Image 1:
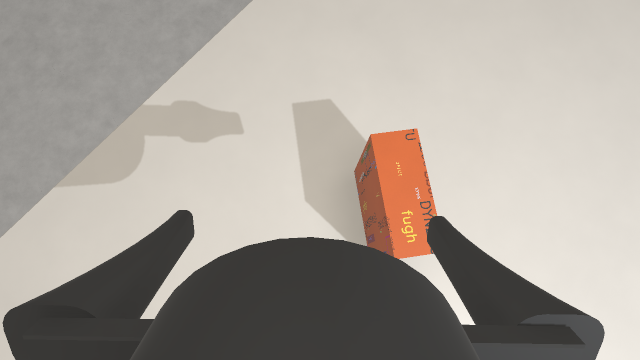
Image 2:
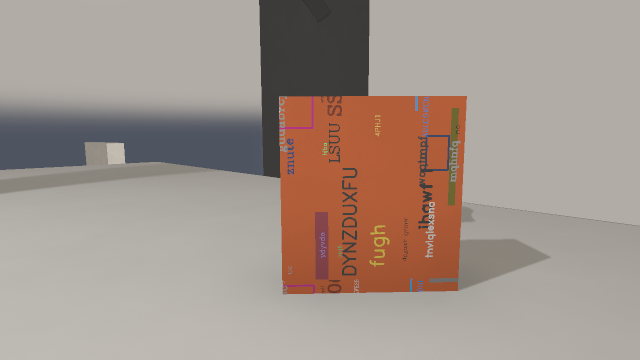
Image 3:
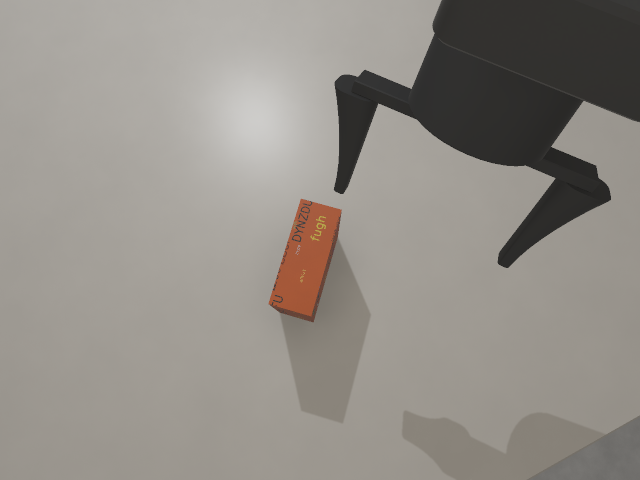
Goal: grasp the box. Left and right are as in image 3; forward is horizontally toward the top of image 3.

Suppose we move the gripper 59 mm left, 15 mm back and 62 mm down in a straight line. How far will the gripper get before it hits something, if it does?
All the way
